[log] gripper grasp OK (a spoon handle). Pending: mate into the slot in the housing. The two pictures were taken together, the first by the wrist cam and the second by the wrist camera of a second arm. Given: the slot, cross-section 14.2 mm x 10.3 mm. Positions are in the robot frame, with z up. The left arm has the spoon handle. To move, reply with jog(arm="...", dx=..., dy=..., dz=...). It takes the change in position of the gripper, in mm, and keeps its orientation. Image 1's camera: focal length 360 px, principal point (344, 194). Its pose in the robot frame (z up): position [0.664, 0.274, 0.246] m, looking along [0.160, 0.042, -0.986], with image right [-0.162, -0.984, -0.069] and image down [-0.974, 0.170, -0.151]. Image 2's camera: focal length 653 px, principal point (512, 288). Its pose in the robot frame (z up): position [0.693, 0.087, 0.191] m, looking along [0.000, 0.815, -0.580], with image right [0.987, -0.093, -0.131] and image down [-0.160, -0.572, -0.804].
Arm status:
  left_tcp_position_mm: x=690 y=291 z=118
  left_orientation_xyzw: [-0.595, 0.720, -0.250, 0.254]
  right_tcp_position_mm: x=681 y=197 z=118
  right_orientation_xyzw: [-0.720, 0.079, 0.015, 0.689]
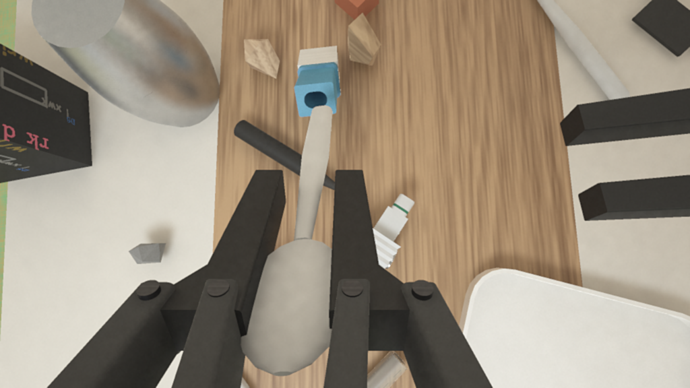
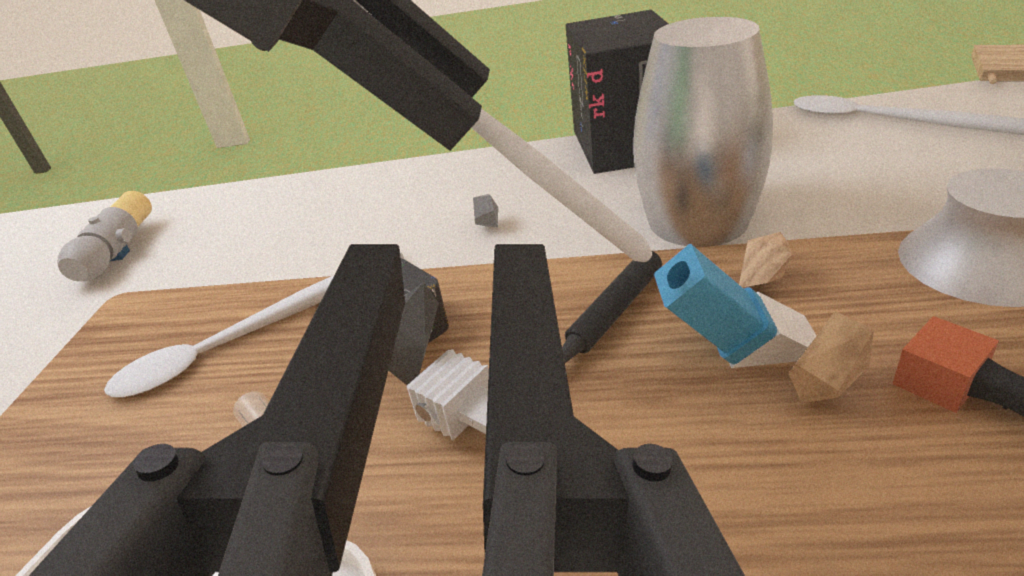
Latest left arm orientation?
[-0.595, 0.720, -0.250, 0.254]
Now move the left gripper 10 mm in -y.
jog(arm="left", dx=0, dy=-10, dz=0)
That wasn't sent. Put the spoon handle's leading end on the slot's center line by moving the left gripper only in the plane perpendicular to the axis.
jog(arm="left", dx=0, dy=5, dz=0)
